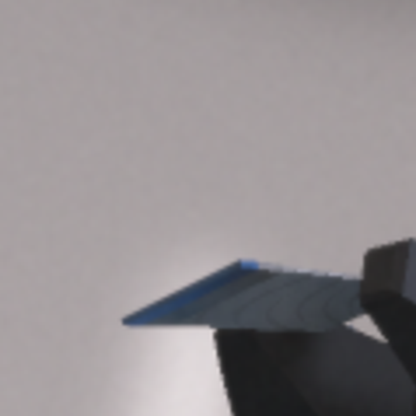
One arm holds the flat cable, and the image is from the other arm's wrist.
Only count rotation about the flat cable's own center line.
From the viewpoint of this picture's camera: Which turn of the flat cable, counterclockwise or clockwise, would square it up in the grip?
clockwise

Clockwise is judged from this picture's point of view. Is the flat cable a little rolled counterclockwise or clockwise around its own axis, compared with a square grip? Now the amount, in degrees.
9° counterclockwise
